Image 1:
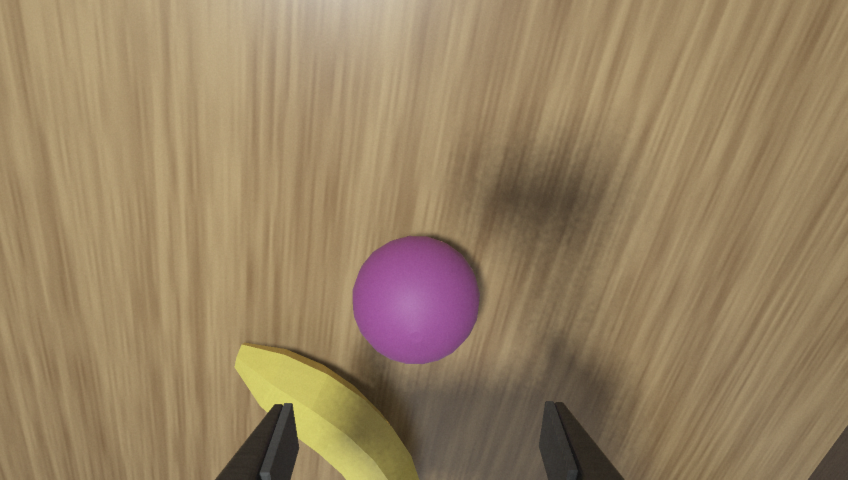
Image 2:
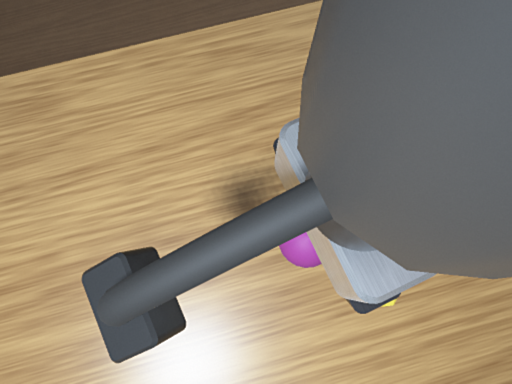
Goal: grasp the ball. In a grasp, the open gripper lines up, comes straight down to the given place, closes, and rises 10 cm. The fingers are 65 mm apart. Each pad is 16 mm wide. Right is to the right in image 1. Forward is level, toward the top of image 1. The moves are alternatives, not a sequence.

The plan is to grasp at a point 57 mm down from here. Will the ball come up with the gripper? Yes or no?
Yes

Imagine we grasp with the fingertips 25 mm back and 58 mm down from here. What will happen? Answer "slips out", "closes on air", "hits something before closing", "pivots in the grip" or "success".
slips out

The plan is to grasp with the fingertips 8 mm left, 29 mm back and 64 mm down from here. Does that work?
No.
